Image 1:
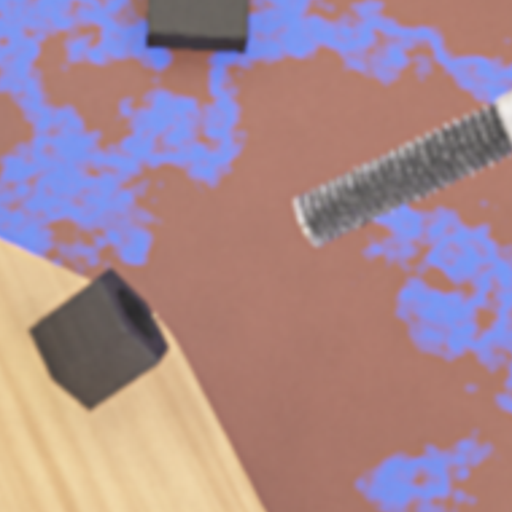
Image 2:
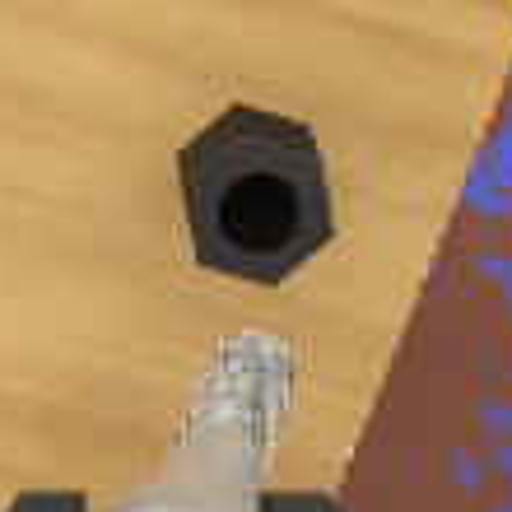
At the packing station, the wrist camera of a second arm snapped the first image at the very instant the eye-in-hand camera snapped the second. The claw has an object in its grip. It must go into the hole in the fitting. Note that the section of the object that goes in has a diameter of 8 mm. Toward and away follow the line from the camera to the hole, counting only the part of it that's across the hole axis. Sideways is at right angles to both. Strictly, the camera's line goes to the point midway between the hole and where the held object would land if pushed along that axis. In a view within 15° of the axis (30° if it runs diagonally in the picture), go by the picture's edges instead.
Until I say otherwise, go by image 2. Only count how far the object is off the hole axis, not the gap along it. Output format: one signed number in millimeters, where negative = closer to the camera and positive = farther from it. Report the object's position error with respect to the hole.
6.3
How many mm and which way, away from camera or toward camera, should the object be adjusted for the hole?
6.3 mm toward the camera.
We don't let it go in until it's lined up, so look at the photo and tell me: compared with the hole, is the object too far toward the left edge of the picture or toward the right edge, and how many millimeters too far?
Toward the left edge, 4.1 mm
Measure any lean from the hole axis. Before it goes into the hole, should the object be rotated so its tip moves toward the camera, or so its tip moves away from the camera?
It should be rotated so its tip moves toward the camera.
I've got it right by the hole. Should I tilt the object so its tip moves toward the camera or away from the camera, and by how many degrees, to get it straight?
Tip toward the camera, 9°
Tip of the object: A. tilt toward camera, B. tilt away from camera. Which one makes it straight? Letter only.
A
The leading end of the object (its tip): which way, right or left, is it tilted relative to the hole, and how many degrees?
Right, 8°
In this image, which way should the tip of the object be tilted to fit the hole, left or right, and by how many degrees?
Left, 8 degrees
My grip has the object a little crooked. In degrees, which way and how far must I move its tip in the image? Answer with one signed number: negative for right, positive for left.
8°
